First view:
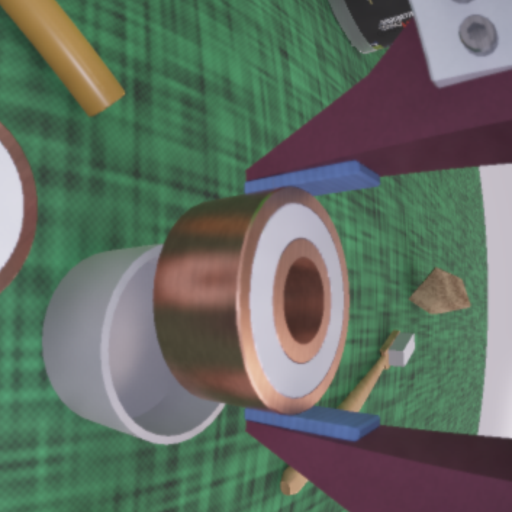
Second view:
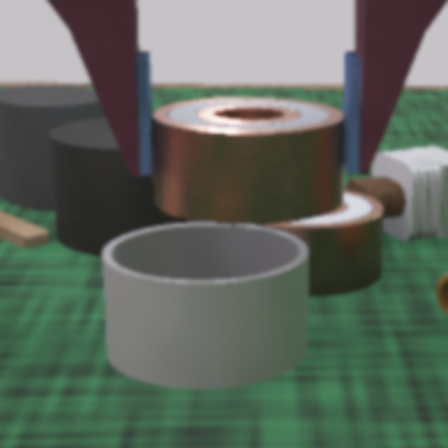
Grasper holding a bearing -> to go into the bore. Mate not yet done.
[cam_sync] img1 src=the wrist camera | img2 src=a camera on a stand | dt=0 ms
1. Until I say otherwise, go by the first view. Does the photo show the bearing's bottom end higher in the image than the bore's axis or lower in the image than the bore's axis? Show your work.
Leading end at [226, 300], bore at [182, 344]
Gap along the axis ≈ 10.9 mm
Pushed straight in, it lands at [185, 300]
Its miss has a component of 43.6 px toward the top of the picture
Scale that way ≈ 4.84 px/mm
Offset = 43.6 / 4.84 = 9.0 mm
=> higher

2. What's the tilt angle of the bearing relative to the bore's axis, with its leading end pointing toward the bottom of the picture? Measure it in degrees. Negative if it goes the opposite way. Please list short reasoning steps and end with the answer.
Leading end at [226, 300]
10 mm back along its center line: [269, 300]
If it were straight, that would be at [269, 300]
The difference has a component of 0.0 px toward the bottom of the picture
At about 5.69 px/mm, that's 0.0 / 5.69 = 0.0 mm
Its tail end leans asin(0.0 / 10) = 0° that way
=> 0
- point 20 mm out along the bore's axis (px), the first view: [262, 351]
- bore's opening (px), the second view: [206, 250]
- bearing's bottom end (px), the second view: [249, 199]
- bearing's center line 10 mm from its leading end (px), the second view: [249, 150]
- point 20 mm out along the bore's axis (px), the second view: [204, 155]
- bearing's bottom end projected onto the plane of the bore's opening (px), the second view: [250, 250]

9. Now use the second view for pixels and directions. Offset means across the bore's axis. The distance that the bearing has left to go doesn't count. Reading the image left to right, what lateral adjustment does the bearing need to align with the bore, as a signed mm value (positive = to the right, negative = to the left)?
-9.0 mm

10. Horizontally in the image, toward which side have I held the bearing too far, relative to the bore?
The right.
